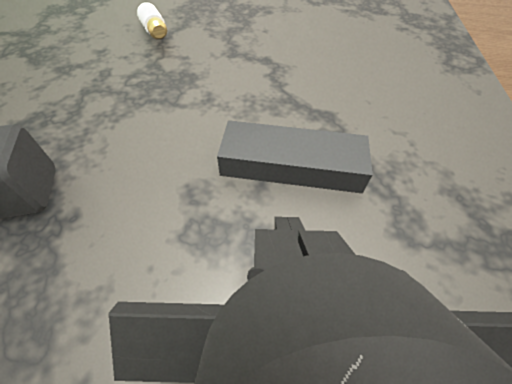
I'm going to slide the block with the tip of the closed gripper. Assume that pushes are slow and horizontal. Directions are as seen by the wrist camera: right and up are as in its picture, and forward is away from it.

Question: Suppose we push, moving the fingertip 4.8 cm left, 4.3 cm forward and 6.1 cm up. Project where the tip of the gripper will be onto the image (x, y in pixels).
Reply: (215, 137)

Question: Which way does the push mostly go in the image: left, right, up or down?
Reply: up

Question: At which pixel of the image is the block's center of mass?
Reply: (293, 155)

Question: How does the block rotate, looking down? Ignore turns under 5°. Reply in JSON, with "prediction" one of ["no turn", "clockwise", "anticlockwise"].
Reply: {"prediction": "clockwise"}

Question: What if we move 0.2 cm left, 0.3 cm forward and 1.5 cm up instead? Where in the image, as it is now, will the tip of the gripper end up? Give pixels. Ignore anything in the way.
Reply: (281, 202)

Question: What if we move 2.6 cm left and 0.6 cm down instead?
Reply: (242, 239)

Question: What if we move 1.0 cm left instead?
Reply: (268, 228)

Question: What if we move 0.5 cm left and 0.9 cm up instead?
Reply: (277, 212)
